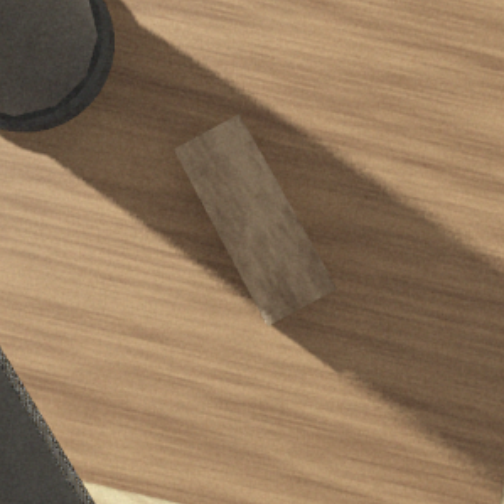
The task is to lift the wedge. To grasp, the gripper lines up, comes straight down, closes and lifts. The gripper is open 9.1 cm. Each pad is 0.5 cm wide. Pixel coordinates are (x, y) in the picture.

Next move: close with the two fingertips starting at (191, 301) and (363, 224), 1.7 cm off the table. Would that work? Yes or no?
Yes
